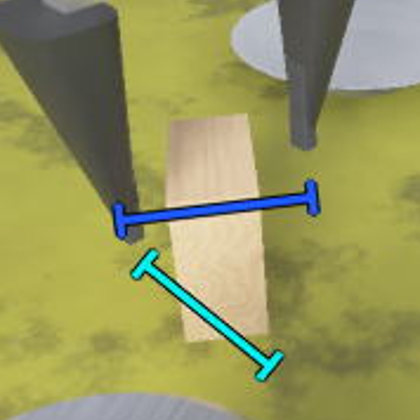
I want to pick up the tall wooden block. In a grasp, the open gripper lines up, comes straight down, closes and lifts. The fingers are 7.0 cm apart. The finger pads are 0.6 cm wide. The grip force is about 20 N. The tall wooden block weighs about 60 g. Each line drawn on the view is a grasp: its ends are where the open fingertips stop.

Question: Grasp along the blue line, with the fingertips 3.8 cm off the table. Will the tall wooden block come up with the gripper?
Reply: Yes
